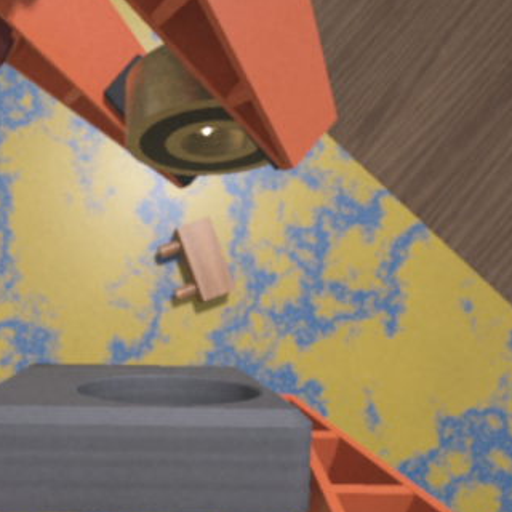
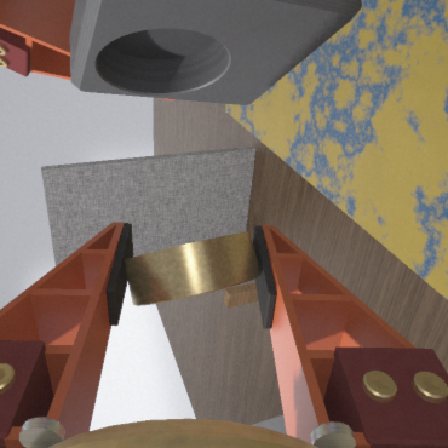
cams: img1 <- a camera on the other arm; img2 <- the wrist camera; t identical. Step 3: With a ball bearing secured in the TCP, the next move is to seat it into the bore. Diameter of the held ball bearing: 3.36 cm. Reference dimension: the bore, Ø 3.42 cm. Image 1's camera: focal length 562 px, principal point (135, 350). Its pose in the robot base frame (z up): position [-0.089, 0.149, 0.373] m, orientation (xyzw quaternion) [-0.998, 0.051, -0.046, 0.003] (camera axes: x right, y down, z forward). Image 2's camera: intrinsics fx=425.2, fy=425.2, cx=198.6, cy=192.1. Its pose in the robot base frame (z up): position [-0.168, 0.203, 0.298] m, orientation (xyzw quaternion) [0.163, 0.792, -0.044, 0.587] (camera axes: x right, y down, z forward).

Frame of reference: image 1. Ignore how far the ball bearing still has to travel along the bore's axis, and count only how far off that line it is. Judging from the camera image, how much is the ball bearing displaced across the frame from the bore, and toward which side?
7.6 mm toward the right
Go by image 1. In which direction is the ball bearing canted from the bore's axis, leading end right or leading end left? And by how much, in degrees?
Right, 2 deg
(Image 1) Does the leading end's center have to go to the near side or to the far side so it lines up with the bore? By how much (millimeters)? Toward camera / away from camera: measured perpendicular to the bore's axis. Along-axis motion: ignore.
Near side, 6.7 mm
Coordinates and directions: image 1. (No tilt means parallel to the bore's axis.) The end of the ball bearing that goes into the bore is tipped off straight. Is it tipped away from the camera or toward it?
toward
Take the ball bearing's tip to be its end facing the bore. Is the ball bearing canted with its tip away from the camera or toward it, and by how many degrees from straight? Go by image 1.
Tip toward the camera, 9°
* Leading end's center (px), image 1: (214, 143)
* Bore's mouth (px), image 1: (167, 387)
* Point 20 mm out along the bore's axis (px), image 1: (169, 280)
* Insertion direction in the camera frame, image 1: [-0.01, 1.00, 0.09]
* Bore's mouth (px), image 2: (164, 66)
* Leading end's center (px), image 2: (187, 246)
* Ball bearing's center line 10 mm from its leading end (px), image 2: (195, 284)
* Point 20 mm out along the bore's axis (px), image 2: (168, 140)
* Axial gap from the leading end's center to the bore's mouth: 46.2 mm
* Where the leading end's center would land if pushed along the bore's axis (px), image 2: (175, 83)
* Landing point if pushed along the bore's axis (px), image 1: (207, 383)
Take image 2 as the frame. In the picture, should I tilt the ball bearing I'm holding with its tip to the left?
No
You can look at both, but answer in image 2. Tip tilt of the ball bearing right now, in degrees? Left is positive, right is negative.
+8°
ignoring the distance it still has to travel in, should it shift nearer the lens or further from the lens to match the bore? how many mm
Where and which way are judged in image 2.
nearer the lens, 9.8 mm
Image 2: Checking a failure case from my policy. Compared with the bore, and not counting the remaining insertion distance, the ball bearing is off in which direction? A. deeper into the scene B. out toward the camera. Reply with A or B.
A
